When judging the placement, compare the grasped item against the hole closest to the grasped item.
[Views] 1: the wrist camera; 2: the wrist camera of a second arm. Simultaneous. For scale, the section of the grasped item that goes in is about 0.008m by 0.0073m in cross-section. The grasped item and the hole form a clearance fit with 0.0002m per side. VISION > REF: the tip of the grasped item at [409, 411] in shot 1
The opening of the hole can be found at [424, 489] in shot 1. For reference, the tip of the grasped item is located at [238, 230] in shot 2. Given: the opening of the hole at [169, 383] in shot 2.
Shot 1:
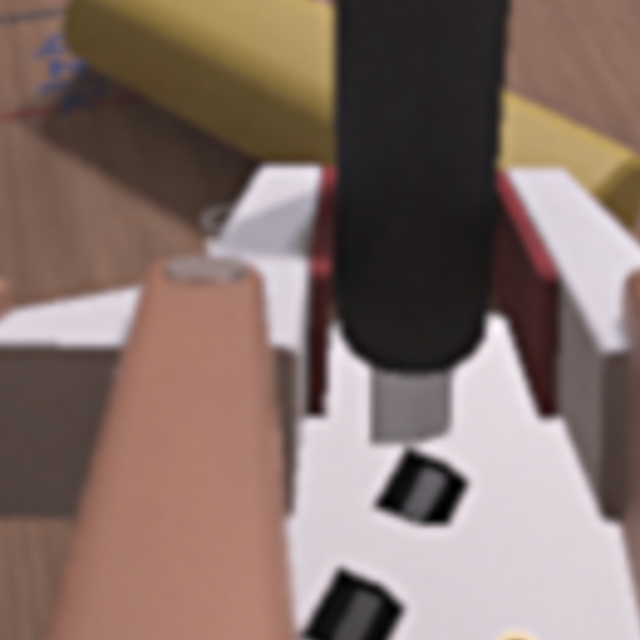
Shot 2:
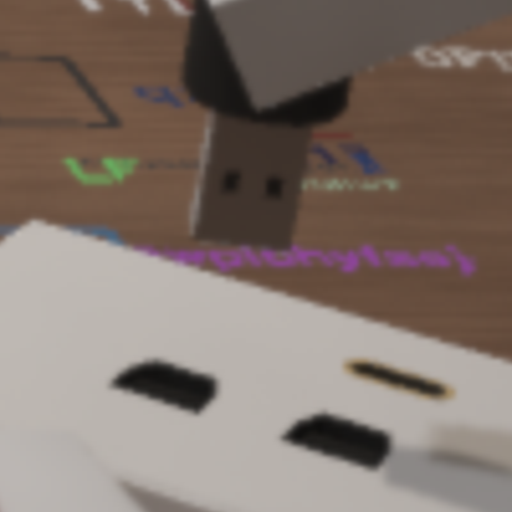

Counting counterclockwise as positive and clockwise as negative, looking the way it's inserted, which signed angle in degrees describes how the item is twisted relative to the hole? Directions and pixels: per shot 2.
25°

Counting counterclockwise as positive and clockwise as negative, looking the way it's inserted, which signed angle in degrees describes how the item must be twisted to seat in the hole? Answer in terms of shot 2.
-25°

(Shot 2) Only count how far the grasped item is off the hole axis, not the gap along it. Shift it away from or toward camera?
Away

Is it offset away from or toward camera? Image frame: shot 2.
Toward

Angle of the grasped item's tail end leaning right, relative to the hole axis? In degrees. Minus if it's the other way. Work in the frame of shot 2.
1

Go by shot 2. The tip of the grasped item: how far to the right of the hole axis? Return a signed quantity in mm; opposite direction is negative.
3.6

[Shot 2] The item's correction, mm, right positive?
-3.6 mm
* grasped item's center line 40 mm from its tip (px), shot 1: [419, 65]
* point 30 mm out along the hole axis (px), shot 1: [438, 270]
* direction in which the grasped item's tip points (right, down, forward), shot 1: [-0.01, 0.81, 0.58]
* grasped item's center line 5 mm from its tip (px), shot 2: [248, 175]
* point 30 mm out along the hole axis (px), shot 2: [221, 54]
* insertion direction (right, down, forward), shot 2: [-0.10, 0.93, 0.35]
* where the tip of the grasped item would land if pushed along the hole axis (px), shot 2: [210, 399]
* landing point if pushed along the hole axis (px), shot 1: [404, 518]

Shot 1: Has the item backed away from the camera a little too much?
No

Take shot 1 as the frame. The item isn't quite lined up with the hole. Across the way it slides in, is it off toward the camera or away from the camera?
toward
